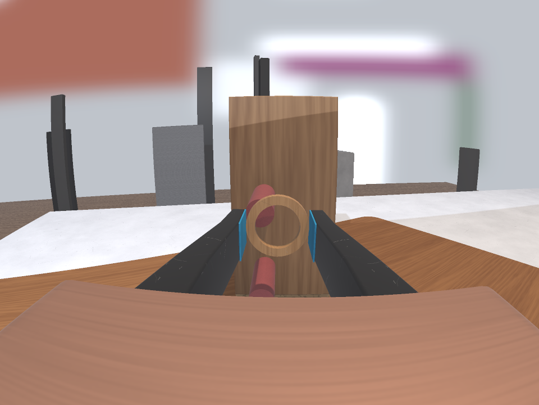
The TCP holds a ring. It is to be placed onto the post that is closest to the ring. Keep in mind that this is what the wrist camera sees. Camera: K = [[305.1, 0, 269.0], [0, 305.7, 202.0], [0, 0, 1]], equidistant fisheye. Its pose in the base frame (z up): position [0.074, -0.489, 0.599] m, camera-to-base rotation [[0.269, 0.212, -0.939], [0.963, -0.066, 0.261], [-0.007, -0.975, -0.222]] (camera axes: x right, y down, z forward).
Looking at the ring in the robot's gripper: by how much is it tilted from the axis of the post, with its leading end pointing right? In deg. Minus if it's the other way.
0
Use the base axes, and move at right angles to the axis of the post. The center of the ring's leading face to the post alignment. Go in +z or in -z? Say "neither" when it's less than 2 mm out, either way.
+z
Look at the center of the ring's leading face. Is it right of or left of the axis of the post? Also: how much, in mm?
9.6 mm right
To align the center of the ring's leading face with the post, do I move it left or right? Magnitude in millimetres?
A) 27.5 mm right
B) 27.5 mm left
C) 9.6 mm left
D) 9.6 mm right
C
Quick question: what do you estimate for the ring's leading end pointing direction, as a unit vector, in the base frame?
[-0.95, 0.30, 0.00]
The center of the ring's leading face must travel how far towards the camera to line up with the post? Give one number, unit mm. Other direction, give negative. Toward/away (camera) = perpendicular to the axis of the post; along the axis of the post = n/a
4.2
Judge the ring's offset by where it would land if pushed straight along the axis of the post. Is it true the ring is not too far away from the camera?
No
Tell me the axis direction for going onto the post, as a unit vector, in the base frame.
[-0.95, 0.30, 0.00]
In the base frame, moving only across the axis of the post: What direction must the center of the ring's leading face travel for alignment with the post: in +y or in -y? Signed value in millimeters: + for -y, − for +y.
8.6
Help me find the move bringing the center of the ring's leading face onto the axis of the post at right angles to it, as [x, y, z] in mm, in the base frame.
[-2.7, -8.6, 5.3]
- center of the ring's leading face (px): (277, 224)
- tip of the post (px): (259, 213)
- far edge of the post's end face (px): (258, 227)
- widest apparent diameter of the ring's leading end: 61 px
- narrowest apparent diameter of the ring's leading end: 59 px
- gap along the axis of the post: 1.8 mm
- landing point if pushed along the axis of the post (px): (277, 223)
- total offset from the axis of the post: 10.4 mm
